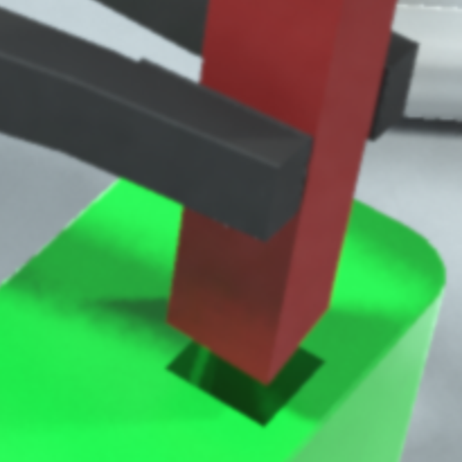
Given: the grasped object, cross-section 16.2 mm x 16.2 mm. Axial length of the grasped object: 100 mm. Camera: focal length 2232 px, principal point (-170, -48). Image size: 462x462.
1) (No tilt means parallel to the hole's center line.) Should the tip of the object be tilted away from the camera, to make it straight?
No
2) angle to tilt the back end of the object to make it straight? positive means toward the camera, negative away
-9°
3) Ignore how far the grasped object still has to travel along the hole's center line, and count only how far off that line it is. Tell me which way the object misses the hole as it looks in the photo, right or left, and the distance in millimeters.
Left, 0.9 millimeters
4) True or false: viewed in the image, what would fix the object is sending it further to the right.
True
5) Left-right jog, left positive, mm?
-0.9 mm
